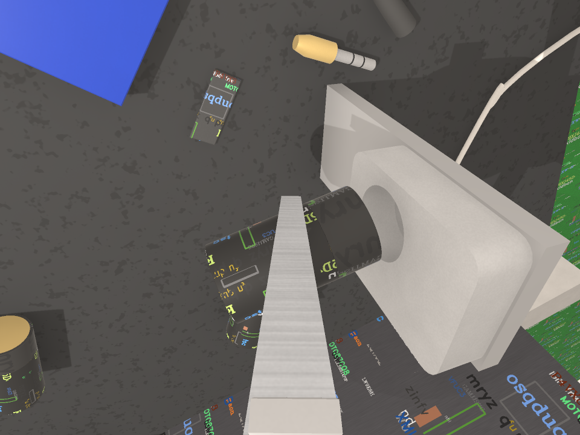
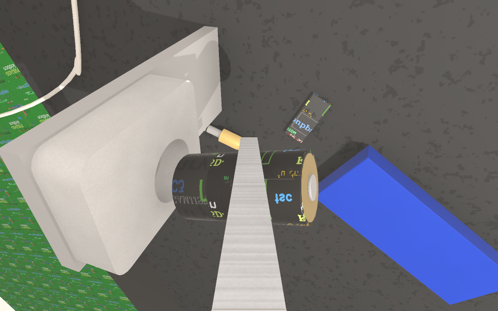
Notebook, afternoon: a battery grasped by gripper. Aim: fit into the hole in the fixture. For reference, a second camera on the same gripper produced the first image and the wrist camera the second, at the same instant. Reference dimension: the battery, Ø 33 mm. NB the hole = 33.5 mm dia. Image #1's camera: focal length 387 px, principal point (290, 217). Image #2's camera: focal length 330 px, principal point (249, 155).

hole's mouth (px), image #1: (380, 224)
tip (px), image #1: (361, 223)
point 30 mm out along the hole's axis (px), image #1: (315, 238)
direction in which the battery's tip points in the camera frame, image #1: [0.92, -0.39, 0.10]
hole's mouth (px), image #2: (173, 170)
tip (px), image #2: (191, 186)
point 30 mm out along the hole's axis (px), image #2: (227, 184)
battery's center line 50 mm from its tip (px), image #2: (286, 187)
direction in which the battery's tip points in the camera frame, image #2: [-0.91, 0.03, 0.41]
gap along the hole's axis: 11 mm
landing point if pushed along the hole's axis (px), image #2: (172, 181)
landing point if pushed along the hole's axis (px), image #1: (385, 218)
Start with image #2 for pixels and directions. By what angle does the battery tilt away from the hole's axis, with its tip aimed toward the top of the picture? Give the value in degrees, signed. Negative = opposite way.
-12
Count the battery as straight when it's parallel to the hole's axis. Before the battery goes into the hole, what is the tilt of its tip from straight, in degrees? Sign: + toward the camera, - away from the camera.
-10°
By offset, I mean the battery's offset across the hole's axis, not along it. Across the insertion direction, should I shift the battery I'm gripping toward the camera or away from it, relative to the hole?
I should shift it toward the camera.
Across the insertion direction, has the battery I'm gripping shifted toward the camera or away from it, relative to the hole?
It has shifted away from the camera.
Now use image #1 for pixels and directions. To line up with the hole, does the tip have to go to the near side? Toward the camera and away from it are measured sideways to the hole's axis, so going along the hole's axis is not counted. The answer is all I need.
no
